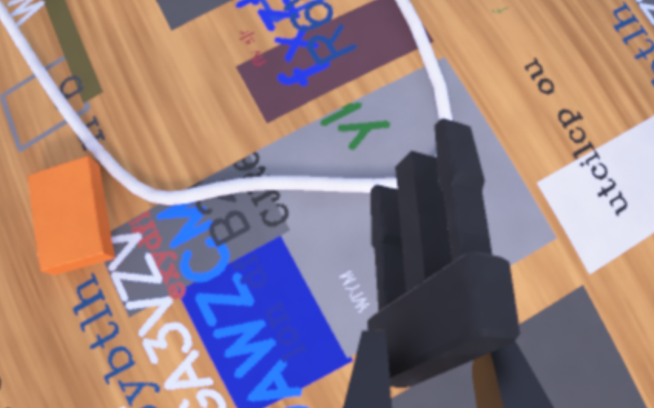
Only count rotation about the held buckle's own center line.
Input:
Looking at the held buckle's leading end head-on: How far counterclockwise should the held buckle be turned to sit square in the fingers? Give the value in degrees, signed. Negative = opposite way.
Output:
-27
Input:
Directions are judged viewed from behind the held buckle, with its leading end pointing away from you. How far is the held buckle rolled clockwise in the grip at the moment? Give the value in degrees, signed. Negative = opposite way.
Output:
+27
